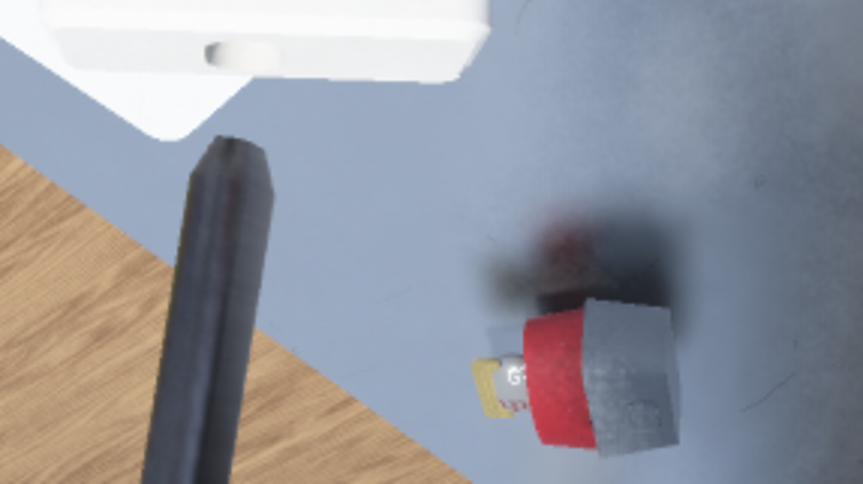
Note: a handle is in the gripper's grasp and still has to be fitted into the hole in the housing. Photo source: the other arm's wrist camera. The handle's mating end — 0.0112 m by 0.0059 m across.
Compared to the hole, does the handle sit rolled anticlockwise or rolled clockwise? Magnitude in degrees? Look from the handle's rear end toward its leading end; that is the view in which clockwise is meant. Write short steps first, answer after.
Across its leading end, its midline runs from (222, 142) to (257, 145)
Matched to the hole, that would run from (221, 140) to (258, 147)
So it's rolled about 24° anticlockwise
Answer: anticlockwise, 24°
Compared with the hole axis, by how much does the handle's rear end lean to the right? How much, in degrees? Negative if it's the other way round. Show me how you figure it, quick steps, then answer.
Leading end at (239, 144)
20 mm back along its center line: (205, 356)
If it were straight, that would be at (232, 359)
The difference has a component of 27.4 px to the left
At about 10.82 px/mm, that's 27.4 / 10.82 = 2.5 mm
Its rear end leans asin(2.5 / 20) = 7° that way, so its leading end points to the right
Answer: -7
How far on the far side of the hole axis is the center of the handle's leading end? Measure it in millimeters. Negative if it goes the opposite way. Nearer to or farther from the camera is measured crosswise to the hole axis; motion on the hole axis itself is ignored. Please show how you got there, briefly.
Leading end at (239, 144), hole at (244, 56)
Gap along the axis ≈ 7.0 mm
Pushed straight in, it lands at (242, 68)
Its miss has a component of 12.4 px further from the camera
Scale that way ≈ 2.25 px/mm
Offset = 12.4 / 2.25 = 5.5 mm
Answer: 5.5
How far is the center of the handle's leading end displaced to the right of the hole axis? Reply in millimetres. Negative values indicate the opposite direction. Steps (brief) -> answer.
Leading end at (239, 144), hole at (244, 56)
Gap along the axis ≈ 7.0 mm
Pushed straight in, it lands at (242, 68)
Its miss has a component of 2.0 px to the left
Scale that way ≈ 10.96 px/mm
Offset = 2.0 / 10.96 = 0.2 mm
Answer: -0.2
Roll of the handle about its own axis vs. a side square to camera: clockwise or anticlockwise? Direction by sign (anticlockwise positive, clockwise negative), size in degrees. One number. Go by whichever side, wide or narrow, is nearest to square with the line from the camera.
26
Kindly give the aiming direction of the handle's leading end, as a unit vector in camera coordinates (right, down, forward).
[0.16, -0.99, 0.03]
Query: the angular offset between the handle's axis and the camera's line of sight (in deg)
81°
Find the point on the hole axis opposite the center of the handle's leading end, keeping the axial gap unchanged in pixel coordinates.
(242, 134)
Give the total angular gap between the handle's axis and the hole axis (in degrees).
7°
